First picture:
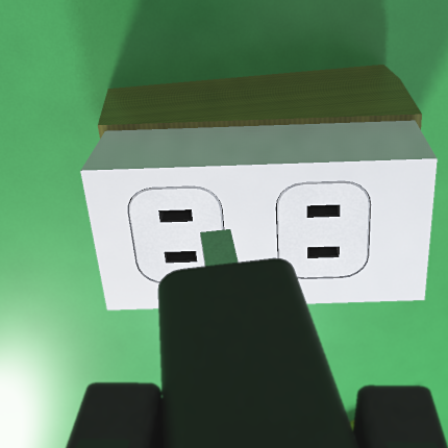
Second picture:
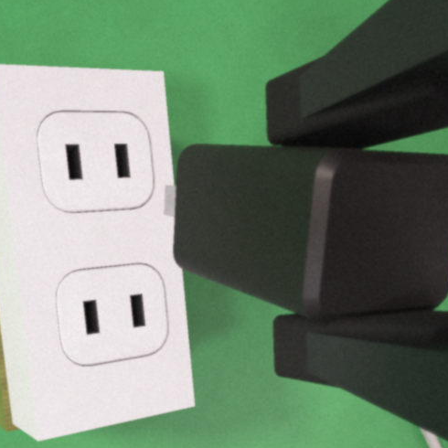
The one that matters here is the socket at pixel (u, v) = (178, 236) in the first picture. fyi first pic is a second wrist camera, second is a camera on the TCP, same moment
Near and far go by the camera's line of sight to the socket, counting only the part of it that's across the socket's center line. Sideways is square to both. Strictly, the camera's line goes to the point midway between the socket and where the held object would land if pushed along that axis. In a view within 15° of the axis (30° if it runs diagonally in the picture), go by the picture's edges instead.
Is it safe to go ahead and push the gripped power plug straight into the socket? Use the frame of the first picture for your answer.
Not yet. Tilt the gripped power plug's rear end 12° to the left, pivoting on its tip. Roll it 3° anticlockwise, as seen from its rear end. Shift the gripped power plug 9.4 mm to the left and 14.0 mm further from the camera. Then guide it straight in.
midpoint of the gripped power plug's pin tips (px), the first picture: (215, 257)
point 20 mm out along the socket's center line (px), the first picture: (165, 289)
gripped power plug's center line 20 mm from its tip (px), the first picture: (228, 327)
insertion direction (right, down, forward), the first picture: [-0.01, -0.40, 0.92]
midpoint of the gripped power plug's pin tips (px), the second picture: (192, 200)
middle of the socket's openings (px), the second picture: (98, 161)
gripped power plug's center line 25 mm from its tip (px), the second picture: (254, 211)
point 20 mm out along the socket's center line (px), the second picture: (133, 146)
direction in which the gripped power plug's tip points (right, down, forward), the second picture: [-0.44, -0.26, 0.86]
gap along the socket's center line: 23.7 mm
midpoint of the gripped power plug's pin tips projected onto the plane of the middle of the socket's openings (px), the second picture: (145, 210)
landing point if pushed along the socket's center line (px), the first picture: (223, 197)
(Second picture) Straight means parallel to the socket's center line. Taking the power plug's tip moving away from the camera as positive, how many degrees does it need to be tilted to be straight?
-5°
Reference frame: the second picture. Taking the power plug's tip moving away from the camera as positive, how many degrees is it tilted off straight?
5°
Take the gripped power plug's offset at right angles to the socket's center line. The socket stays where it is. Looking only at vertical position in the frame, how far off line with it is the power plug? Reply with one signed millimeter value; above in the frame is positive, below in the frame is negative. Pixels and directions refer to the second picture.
-14.9 mm
